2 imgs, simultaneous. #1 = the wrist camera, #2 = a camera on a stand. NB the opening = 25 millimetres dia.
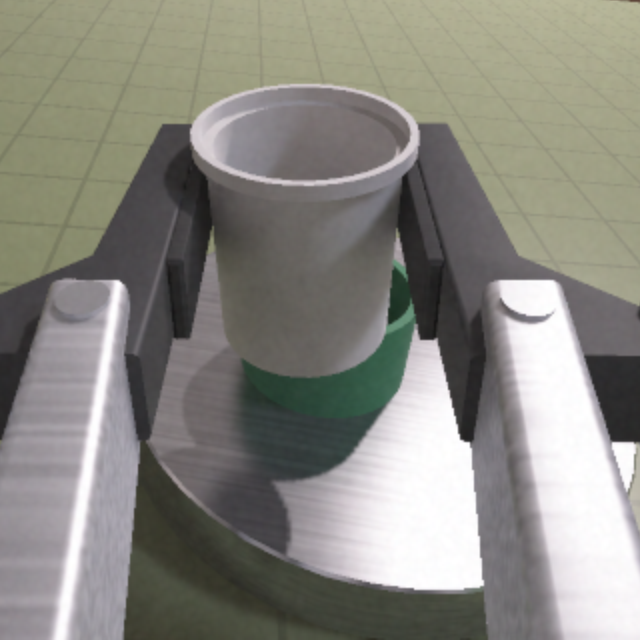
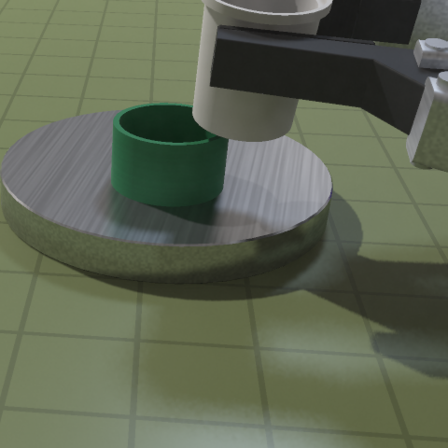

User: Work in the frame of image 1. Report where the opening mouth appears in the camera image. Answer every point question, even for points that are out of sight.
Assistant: [334, 282]
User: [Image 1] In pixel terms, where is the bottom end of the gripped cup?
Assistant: [304, 318]
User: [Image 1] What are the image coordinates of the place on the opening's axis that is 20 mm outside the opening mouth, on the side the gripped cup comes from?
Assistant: [353, 172]
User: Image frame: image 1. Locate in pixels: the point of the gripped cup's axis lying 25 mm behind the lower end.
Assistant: [304, 160]
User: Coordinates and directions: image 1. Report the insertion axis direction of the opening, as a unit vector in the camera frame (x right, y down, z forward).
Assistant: [-0.12, 0.90, 0.43]
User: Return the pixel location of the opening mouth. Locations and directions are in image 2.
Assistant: [171, 122]
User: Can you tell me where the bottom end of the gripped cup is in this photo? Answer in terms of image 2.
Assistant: [241, 117]
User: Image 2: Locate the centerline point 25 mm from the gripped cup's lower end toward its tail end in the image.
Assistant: [261, 10]
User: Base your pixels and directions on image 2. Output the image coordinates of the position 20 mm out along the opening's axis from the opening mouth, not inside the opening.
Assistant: [177, 39]
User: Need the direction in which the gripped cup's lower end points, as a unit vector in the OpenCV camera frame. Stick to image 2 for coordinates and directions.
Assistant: [-0.05, 0.78, 0.62]
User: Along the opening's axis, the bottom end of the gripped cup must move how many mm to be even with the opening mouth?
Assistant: 4.6 mm
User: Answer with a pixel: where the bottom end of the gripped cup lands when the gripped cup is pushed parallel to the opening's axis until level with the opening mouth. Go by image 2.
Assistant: [239, 135]
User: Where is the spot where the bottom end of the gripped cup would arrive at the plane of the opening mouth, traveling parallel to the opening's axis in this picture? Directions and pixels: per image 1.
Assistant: [300, 343]
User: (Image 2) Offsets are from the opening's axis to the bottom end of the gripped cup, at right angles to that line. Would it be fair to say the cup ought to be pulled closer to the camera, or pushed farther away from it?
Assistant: pushed
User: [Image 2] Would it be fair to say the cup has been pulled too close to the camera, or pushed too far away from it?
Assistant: pulled
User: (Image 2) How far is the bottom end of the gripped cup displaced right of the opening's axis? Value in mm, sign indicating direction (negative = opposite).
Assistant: 16.2
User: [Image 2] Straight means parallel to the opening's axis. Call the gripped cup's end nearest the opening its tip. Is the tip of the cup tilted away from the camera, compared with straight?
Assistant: Yes
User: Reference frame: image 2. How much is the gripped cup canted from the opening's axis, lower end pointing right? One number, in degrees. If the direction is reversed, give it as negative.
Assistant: -3
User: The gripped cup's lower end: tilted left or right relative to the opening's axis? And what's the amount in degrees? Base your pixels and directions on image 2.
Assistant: left, 3°
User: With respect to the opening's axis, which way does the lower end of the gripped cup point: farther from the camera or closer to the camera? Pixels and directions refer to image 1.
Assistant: farther
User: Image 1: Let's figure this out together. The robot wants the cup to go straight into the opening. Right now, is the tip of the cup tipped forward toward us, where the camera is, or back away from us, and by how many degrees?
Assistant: Back away from us, 4 degrees.
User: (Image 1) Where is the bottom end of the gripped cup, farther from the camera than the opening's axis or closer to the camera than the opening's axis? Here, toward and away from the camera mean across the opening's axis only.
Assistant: closer
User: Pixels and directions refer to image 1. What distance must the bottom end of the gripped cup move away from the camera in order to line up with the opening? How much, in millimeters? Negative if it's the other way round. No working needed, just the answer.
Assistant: 16.7
